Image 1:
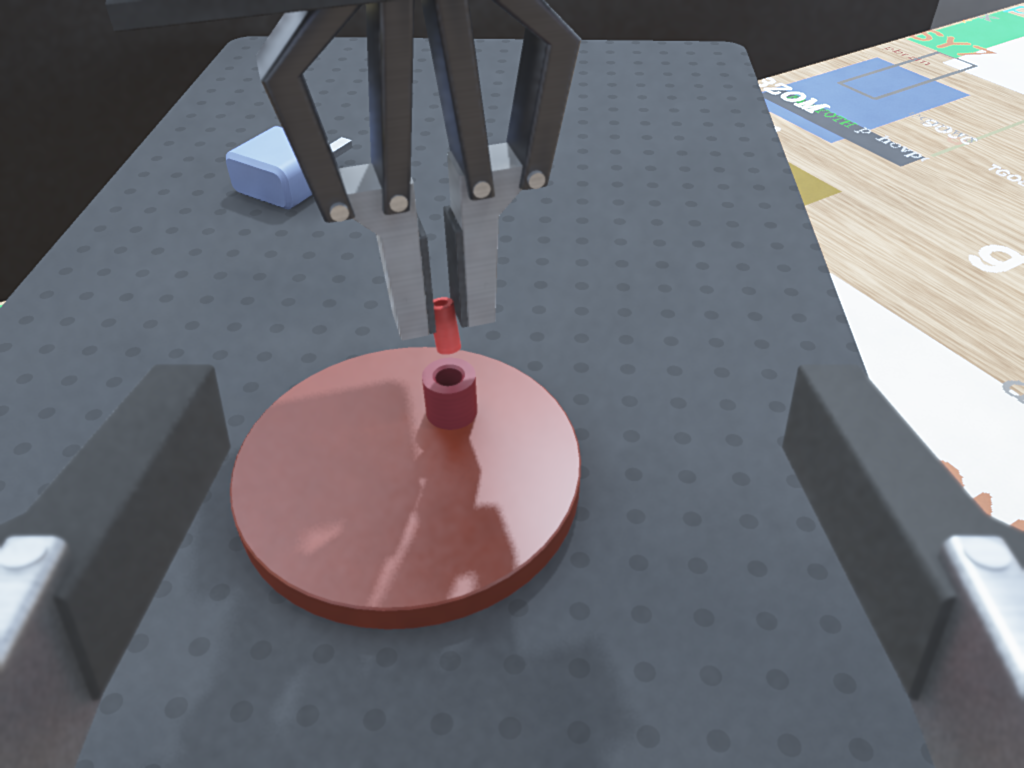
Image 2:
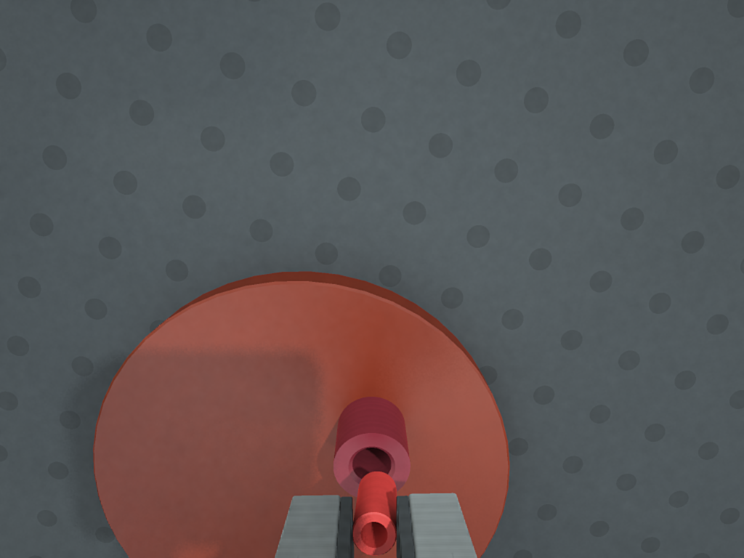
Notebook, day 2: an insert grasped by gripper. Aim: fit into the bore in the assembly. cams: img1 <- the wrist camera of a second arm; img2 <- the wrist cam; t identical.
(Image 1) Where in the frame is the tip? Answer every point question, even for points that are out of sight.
[448, 348]
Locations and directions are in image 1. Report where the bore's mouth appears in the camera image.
[448, 375]
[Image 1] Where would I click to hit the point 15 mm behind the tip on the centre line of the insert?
[441, 305]
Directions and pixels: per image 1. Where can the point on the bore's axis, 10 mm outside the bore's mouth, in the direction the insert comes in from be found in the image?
[446, 351]
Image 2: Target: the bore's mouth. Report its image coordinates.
[371, 467]
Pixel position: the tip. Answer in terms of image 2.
[377, 490]
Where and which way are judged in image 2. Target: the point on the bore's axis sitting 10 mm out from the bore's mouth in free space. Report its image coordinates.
[372, 498]
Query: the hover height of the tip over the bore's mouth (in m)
0.0096 m
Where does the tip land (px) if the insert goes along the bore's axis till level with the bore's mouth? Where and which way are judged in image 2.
[376, 460]
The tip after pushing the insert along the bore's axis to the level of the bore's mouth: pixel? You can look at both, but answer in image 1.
[450, 371]
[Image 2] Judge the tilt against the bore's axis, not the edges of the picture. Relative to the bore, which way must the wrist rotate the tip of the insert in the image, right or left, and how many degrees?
Left, 3 degrees
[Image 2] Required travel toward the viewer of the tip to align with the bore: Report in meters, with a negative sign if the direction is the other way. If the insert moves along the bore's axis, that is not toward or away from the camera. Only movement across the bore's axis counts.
-0.0016
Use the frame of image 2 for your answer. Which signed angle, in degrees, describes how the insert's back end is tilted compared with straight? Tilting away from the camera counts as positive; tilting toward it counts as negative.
-12°
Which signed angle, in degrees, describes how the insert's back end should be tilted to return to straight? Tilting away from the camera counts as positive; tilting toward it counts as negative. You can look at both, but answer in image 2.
+12°
